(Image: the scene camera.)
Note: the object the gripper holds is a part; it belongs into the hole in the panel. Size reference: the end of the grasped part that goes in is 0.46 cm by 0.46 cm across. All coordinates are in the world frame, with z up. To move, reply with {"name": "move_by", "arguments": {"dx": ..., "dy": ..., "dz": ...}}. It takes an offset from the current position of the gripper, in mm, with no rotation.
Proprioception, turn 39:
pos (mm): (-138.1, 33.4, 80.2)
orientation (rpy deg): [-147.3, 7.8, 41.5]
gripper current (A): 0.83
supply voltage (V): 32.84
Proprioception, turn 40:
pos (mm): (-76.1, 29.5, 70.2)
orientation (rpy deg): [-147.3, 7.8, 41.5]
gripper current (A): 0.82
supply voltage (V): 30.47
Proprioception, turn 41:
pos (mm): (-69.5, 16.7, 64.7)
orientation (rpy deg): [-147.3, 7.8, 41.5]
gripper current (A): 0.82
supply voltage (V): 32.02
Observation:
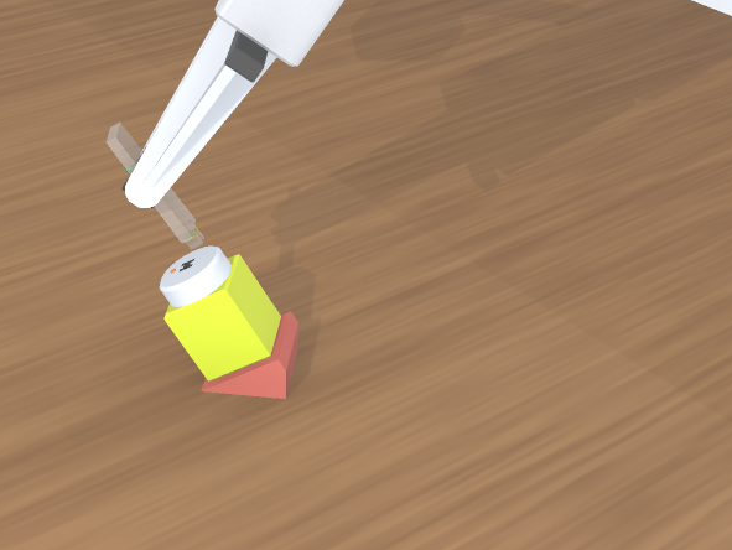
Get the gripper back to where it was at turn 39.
{"name": "move_by", "arguments": {"dx": -68.6, "dy": 16.7, "dz": 15.5}}
